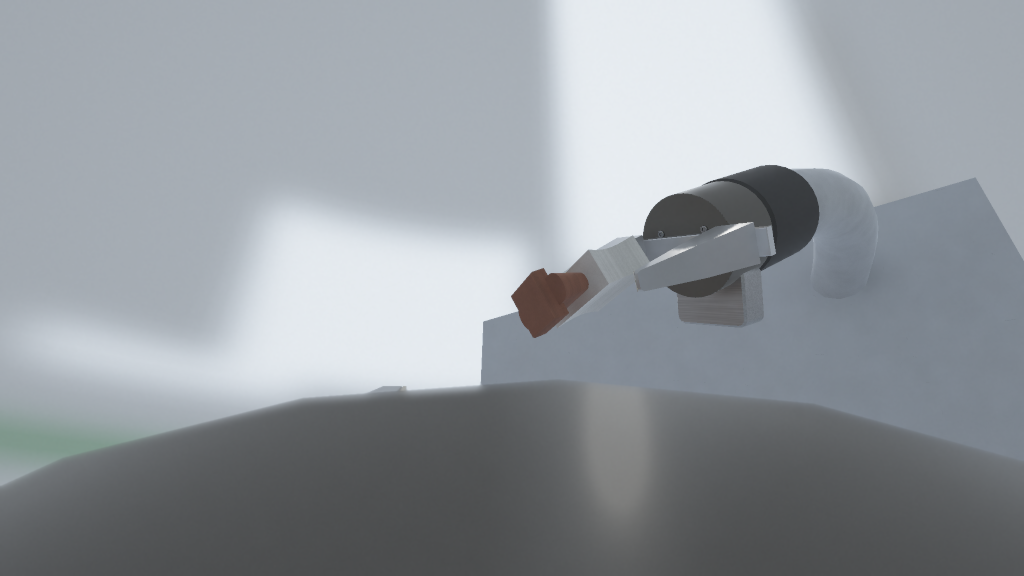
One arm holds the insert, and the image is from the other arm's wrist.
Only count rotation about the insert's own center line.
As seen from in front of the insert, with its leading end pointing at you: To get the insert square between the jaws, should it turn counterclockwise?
no
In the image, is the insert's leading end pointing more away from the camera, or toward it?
toward
